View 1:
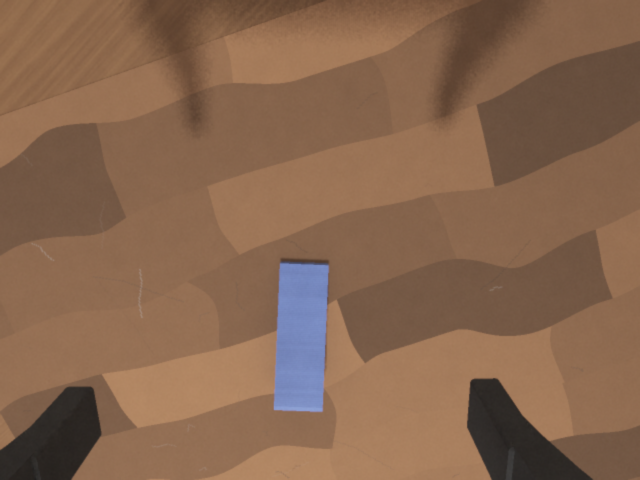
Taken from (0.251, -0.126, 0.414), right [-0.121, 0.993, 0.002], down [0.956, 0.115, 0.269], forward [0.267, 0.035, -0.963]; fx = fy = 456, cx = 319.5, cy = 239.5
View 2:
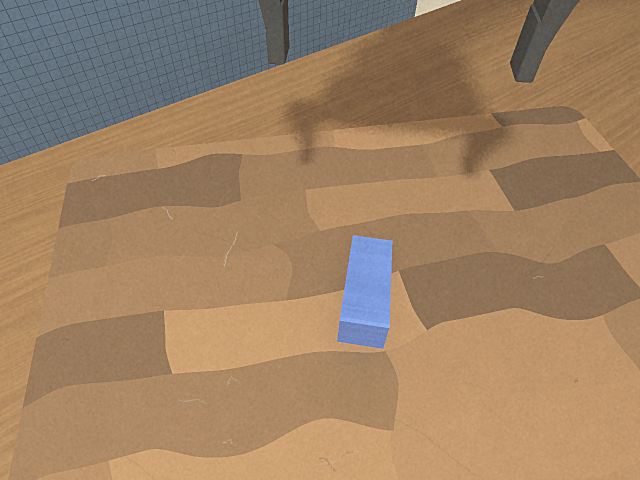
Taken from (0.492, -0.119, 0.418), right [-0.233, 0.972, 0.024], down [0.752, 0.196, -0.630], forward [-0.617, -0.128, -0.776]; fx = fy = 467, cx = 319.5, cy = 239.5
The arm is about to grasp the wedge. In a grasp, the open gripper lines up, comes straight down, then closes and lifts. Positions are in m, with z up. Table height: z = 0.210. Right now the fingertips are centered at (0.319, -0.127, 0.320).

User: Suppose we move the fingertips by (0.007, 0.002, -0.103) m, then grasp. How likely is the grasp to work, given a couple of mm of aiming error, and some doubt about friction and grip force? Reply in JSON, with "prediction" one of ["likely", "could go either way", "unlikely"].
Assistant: {"prediction": "unlikely"}

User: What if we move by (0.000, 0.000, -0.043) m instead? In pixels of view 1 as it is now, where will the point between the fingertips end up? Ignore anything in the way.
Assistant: (292, 325)

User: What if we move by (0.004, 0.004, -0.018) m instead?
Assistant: (300, 380)

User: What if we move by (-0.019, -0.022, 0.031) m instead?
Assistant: (144, 414)

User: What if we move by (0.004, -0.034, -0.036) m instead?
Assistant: (183, 336)

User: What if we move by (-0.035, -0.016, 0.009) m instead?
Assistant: (215, 274)

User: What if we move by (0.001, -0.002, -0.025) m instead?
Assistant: (283, 355)
